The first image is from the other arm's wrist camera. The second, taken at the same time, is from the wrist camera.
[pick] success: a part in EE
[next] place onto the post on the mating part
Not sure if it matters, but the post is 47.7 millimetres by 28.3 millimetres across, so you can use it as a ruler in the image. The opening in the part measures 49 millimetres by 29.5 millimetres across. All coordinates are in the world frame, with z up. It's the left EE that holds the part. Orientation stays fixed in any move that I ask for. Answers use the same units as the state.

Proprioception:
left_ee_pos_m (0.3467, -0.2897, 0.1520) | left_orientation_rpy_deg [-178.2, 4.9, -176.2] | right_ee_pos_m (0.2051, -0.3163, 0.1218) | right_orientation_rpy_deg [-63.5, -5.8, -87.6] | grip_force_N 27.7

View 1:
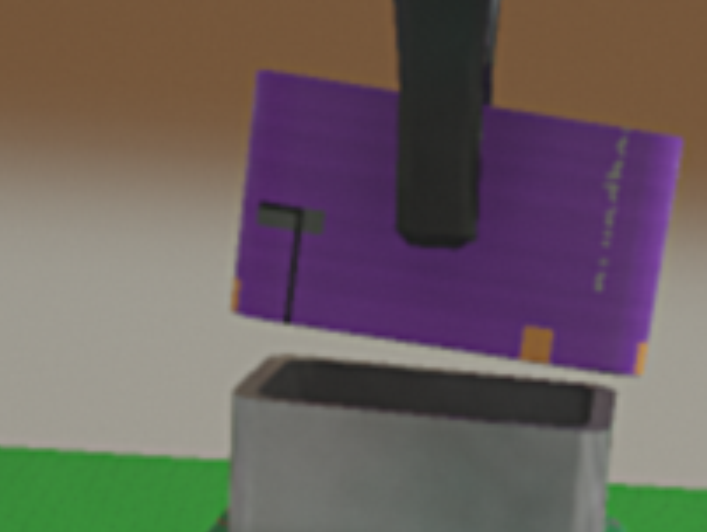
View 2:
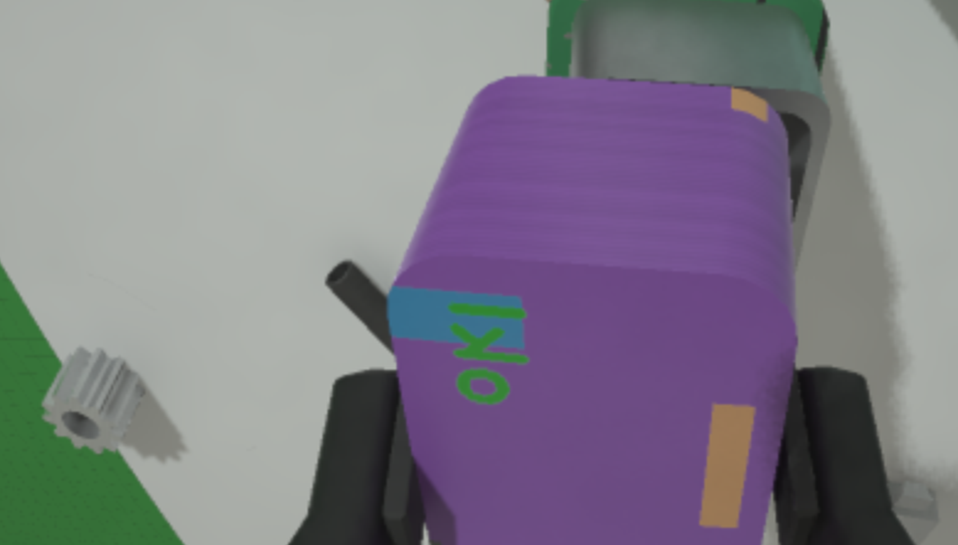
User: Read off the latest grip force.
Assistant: 27.7 N
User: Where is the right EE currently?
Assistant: (0.2051, -0.3163, 0.1218)
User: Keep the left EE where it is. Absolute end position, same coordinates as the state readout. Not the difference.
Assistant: (0.3467, -0.2897, 0.1520)
